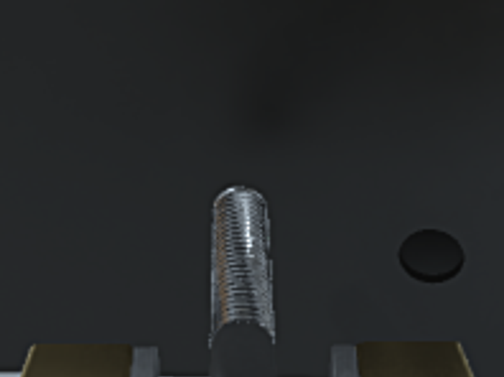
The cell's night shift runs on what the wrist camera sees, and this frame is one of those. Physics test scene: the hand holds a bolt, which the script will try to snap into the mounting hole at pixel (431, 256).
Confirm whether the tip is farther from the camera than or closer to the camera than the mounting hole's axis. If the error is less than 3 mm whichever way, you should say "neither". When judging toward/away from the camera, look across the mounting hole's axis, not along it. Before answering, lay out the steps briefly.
Tip at (240, 209), mounting hole at (431, 256)
Gap along the axis ≈ 9.8 mm
Pushed straight in, it lands at (253, 163)
Its miss has a component of 62.8 px closer to the camera
Scale that way ≈ 7.37 px/mm
Offset = 62.8 / 7.37 = 8.5 mm
So: Closer

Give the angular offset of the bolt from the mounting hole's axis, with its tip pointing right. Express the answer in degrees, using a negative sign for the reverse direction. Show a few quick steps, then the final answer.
Tip at (240, 209)
20 mm back along its center line: (242, 322)
If it were straight, that would be at (208, 323)
The difference has a component of 33.5 px right
At about 10.61 px/mm, that's 33.5 / 10.61 = 3.2 mm
Its tail end leans asin(3.2 / 20) = 9° that way, so its tip points left
So: -9

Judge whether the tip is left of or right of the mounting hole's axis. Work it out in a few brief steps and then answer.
Tip at (240, 209), mounting hole at (431, 256)
Gap along the axis ≈ 9.8 mm
Pushed straight in, it lands at (253, 163)
Its miss has a component of 190.2 px left
Scale that way ≈ 8.79 px/mm
Offset = 190.2 / 8.79 = 21.6 mm
So: Left

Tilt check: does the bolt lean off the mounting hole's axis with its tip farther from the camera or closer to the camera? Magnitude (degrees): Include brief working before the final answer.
If it were straight, the bolt would be seen about 34° from end-on
It's seen about 32° from end-on
Its tail end leans 34 - 32 = 2° closer to the camera, so its tip points farther from the camera
So: 2 degrees farther

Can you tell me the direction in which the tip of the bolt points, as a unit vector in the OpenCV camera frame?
[0.04, -0.41, 0.91]
